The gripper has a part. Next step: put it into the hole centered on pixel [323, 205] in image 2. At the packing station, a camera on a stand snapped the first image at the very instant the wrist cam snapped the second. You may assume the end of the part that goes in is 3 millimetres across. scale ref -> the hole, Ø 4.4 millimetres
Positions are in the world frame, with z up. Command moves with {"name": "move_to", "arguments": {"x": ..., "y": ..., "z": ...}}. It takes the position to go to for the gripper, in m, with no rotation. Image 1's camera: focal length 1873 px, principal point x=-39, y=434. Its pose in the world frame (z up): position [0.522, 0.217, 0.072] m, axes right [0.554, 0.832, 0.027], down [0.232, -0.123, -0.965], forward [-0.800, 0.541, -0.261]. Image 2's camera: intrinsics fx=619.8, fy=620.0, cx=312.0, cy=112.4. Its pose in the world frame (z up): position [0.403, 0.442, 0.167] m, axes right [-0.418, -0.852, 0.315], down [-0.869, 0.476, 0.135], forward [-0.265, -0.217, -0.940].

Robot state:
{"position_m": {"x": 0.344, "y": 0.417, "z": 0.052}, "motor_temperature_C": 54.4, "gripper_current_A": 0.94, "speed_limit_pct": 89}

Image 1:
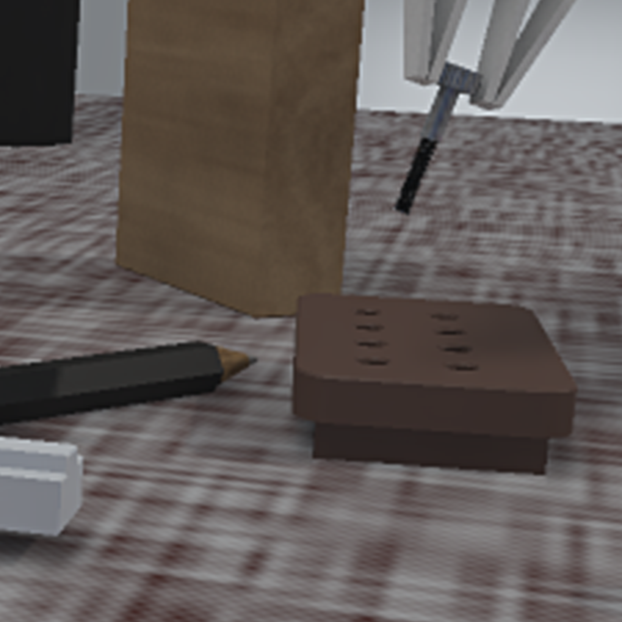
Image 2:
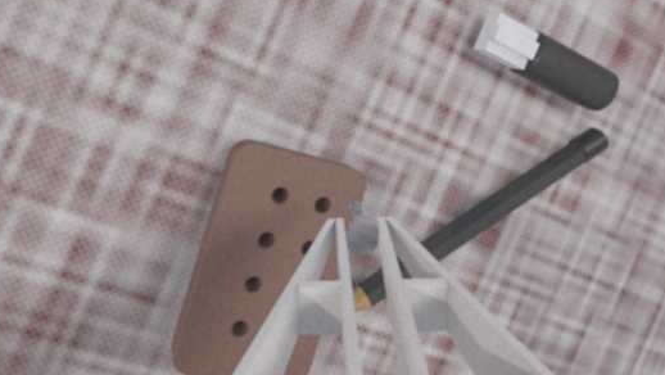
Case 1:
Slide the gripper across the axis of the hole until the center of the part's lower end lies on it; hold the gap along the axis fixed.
{"name": "move_to", "arguments": {"x": 0.339, "y": 0.420, "z": 0.052}}

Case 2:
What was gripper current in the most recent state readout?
0.94 A
